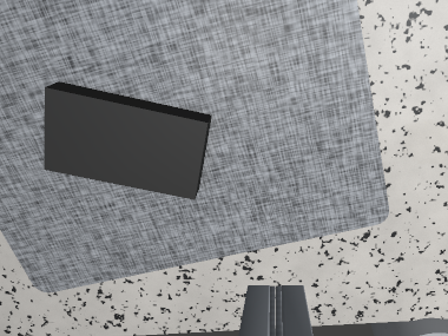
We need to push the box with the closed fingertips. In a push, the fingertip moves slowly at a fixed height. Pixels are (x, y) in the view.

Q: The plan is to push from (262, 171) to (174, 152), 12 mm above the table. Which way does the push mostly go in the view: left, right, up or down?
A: left

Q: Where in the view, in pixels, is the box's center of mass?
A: (128, 142)

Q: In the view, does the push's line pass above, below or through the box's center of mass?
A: Through it

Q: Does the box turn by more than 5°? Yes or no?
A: No
